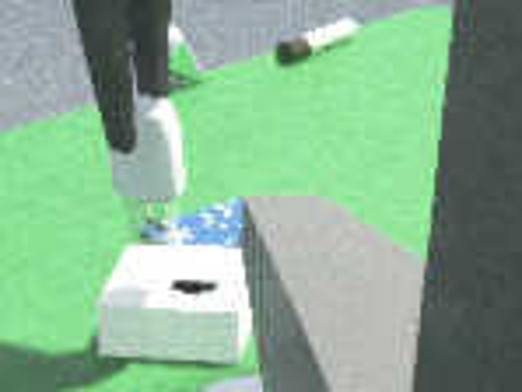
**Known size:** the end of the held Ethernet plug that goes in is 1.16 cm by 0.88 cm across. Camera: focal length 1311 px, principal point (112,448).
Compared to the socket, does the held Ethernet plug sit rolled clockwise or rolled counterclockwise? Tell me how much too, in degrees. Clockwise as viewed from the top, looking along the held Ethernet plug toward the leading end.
Hard to tell from this view: somewhere between 32.0° clockwise and 5.0° counterclockwise. I'd look again from closer, or from another side.
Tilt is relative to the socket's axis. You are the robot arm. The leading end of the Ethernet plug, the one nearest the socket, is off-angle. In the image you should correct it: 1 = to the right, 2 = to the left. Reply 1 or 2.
2
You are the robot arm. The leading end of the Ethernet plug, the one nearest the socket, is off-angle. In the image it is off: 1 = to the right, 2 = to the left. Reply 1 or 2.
1
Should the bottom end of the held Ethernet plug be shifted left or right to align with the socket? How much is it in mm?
right, 9.9 mm
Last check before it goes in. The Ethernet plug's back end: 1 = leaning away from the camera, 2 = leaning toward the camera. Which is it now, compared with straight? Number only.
2
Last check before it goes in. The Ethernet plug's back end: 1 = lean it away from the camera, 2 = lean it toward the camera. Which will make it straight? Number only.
1
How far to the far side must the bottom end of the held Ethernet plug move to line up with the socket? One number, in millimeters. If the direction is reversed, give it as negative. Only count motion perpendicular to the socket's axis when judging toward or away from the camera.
-2.2
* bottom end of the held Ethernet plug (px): (153,239)
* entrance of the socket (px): (193,286)
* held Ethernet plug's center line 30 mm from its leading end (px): (143,135)
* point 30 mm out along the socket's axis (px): (190,176)
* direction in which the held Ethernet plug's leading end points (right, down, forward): [0.10, 0.73, 0.67]
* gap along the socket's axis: 12.7 mm
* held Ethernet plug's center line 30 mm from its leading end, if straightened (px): (148,125)
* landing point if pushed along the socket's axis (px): (155,284)
